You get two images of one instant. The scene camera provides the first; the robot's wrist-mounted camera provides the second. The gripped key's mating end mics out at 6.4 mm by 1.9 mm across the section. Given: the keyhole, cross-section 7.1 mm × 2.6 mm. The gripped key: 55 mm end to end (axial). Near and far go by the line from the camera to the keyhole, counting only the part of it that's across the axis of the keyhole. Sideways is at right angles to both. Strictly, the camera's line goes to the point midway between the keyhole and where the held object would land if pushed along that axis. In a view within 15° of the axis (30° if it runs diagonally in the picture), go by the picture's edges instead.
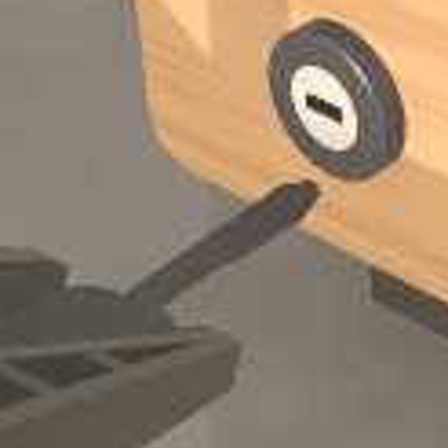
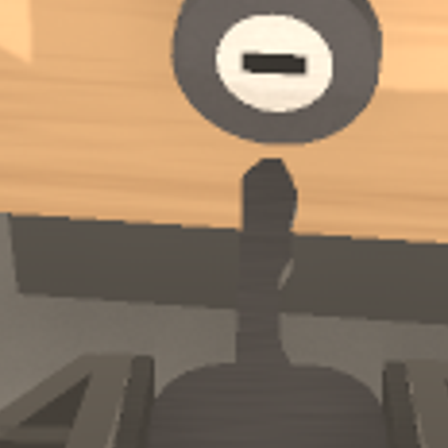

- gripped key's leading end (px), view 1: [314, 187]
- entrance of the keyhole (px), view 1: [324, 108]
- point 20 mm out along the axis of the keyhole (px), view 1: [208, 172]
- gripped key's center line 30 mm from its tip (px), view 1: [155, 299]
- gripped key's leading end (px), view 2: [272, 164]
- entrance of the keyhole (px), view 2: [274, 63]
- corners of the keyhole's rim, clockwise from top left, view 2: [241, 51], [307, 55], [307, 75], [241, 71]
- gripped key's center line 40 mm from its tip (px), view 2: [267, 428]
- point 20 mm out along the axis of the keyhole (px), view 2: [251, 180]
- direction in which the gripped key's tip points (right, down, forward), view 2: [0.03, -0.67, 0.74]
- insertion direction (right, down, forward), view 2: [0.13, -0.67, 0.73]
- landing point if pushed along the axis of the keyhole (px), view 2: [275, 147]
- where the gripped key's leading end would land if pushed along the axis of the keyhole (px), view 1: [330, 178]

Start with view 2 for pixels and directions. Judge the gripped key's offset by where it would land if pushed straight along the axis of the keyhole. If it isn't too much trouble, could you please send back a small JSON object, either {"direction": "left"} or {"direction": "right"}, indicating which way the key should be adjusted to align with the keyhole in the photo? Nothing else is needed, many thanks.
{"direction": "left"}

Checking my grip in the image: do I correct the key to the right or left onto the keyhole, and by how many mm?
Left, 1.8 mm

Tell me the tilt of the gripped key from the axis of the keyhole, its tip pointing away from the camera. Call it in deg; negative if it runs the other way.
1

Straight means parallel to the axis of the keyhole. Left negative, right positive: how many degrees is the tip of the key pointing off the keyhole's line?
-6°

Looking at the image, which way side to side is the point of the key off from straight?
Left

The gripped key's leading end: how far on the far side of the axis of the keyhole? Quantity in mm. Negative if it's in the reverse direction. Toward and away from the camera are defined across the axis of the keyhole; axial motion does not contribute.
11.0

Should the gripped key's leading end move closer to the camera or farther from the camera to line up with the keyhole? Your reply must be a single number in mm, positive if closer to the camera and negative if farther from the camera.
11.0

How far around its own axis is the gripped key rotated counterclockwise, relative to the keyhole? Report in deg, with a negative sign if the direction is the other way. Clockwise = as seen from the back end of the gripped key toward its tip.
-1

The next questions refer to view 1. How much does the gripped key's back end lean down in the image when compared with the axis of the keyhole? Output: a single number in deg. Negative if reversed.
4

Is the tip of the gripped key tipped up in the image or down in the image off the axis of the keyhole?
up

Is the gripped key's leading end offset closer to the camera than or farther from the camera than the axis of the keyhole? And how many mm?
farther, 7.1 mm

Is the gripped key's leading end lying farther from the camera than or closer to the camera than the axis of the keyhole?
farther
